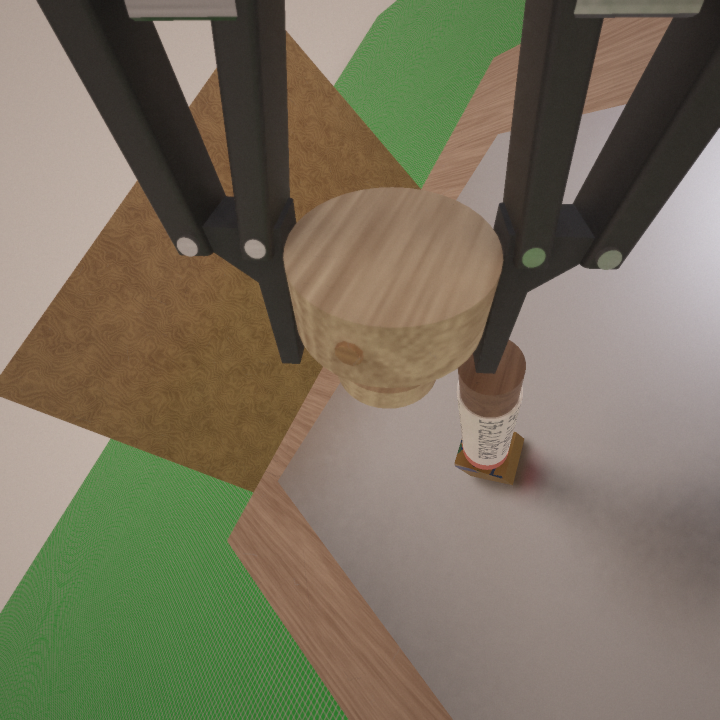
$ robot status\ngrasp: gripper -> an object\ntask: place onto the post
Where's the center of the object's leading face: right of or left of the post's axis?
left
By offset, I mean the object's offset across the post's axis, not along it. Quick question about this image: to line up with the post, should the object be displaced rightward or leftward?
It should be displaced rightward.
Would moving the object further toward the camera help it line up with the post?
Yes
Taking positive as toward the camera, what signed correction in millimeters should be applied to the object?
+4 mm
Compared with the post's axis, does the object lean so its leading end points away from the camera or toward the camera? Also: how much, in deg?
11.3° toward
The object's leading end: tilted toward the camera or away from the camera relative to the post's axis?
toward
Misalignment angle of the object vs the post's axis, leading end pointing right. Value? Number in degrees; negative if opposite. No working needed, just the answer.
-13.0
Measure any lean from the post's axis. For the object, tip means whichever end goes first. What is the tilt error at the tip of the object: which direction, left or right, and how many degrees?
Left, 13.0°
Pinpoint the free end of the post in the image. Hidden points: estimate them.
(491, 364)
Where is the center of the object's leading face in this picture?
(387, 365)
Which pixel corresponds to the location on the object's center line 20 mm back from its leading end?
(388, 321)
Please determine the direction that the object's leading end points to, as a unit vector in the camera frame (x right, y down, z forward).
[0.03, 0.61, 0.79]
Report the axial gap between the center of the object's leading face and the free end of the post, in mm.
5
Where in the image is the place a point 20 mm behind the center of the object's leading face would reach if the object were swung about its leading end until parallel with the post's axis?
(373, 335)
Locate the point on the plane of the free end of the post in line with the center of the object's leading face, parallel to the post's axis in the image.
(389, 371)
